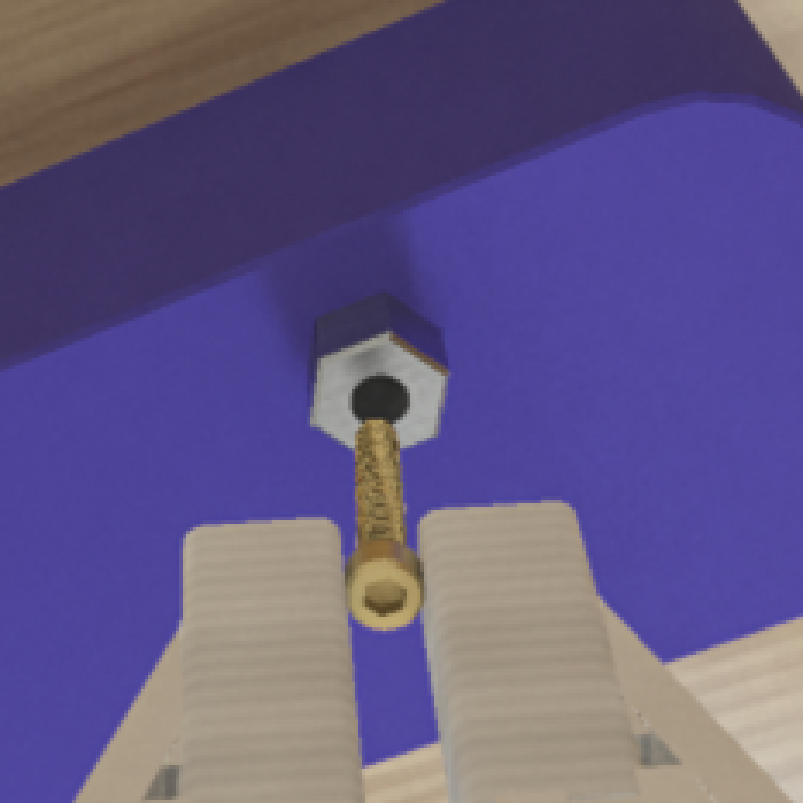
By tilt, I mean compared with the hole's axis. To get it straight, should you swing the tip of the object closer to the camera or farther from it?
closer

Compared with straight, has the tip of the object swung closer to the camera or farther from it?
farther

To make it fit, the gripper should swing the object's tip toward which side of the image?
Left

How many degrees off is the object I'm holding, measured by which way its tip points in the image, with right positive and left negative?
2°
